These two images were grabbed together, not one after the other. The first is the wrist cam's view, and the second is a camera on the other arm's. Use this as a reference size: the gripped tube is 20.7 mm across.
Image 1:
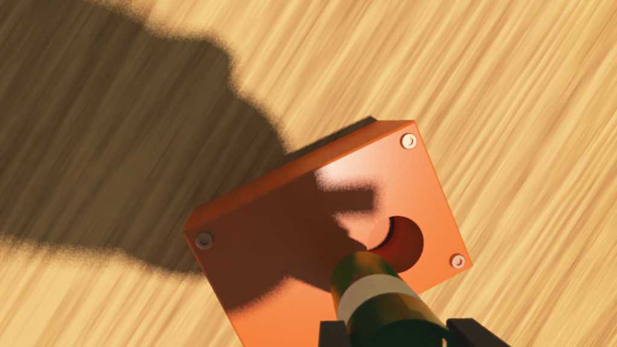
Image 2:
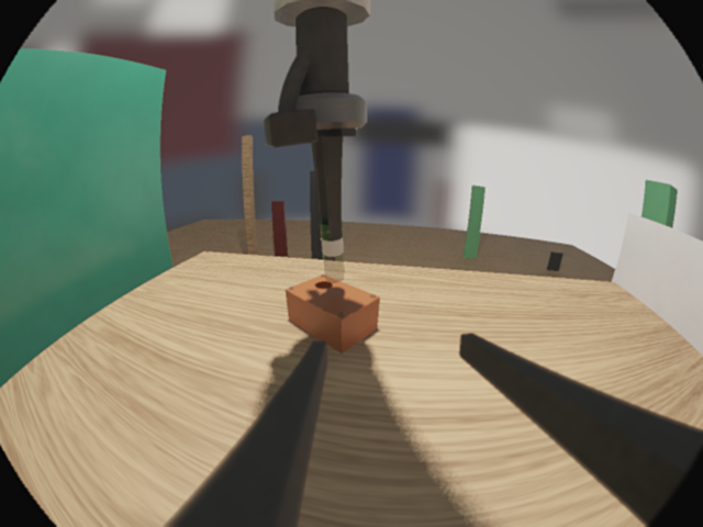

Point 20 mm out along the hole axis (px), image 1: [418, 262]
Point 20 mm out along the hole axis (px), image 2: [323, 268]
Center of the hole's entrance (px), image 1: [395, 245]
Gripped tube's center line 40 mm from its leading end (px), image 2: [332, 244]
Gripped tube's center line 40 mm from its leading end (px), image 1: [385, 327]
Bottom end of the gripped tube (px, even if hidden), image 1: [362, 283]
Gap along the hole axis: 1.43 cm
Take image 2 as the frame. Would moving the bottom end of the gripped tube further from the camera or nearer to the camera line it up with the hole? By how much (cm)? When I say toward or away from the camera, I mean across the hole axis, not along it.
Further, 1.29 cm
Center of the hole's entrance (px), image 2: [323, 284]
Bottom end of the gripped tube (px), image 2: [334, 277]
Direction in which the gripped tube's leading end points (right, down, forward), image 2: [0.02, 0.85, 0.52]
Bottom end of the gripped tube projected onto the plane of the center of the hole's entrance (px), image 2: [335, 289]
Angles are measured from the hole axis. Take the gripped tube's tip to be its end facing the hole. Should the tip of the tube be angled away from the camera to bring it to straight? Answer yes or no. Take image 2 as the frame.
no
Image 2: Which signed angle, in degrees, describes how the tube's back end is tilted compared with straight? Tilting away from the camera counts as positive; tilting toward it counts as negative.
-11°
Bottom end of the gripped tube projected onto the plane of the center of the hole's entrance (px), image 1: [350, 268]
